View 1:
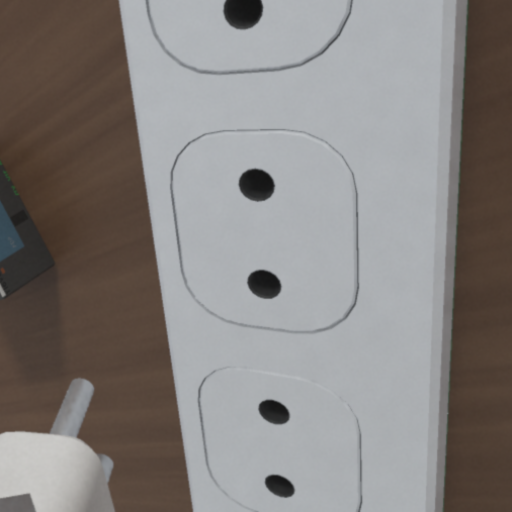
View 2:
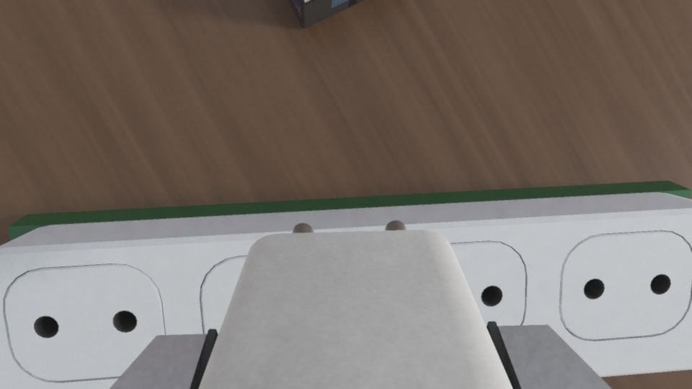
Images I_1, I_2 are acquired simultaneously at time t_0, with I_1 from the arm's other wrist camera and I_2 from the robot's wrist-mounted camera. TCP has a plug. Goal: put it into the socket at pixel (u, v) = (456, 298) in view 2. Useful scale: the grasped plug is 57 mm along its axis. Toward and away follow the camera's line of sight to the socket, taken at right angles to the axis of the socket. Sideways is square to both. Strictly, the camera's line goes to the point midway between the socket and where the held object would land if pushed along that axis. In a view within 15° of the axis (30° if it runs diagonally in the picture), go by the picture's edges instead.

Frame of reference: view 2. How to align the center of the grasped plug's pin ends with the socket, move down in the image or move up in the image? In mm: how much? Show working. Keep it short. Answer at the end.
Tip at (349, 230), socket at (456, 298)
Gap along the axis ≈ 22.6 mm
Pushed straight in, it lands at (341, 207)
Its miss has a component of 93.9 px up in the image
Scale that way ≈ 3.73 px/mm
Offset = 93.9 / 3.73 = 25.2 mm
Answer: 25.2 mm down
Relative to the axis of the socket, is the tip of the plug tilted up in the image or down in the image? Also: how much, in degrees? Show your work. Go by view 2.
Tip at (349, 230)
30 mm back along its center line: (351, 317)
If it were straight, that would be at (367, 280)
The difference has a component of 37.8 px down in the image
At about 6.32 px/mm, that's 37.8 / 6.32 = 6.0 mm
Its tail end leans asin(6.0 / 30) = 12° that way, so its tip points up in the image
Answer: 12° up
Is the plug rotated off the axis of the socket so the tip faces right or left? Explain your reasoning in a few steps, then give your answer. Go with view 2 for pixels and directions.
Tip at (349, 230)
30 mm back along its center line: (351, 317)
If it were straight, that would be at (367, 280)
The difference has a component of 15.4 px left
At about 6.65 px/mm, that's 15.4 / 6.65 = 2.3 mm
Its tail end leans asin(2.3 / 30) = 4° that way, so its tip points right
Answer: right
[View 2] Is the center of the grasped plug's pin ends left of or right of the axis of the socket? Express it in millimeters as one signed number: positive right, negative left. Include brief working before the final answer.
Tip at (349, 230), socket at (456, 298)
Gap along the axis ≈ 22.6 mm
Pushed straight in, it lands at (341, 207)
Its miss has a component of 117.8 px left
Scale that way ≈ 3.83 px/mm
Offset = 117.8 / 3.83 = 30.8 mm
Answer: -30.8
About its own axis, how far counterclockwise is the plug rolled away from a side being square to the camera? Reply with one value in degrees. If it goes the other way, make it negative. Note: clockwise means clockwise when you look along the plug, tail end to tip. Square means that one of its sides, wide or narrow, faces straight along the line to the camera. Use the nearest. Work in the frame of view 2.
0
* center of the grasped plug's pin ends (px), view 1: (93, 424)
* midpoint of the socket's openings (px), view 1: (260, 236)
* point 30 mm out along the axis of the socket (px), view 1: (199, 330)
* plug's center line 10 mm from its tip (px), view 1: (78, 465)
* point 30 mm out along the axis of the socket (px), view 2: (500, 354)
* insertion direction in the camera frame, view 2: [-0.09, -0.18, 0.98]
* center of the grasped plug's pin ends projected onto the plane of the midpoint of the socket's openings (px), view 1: (142, 355)
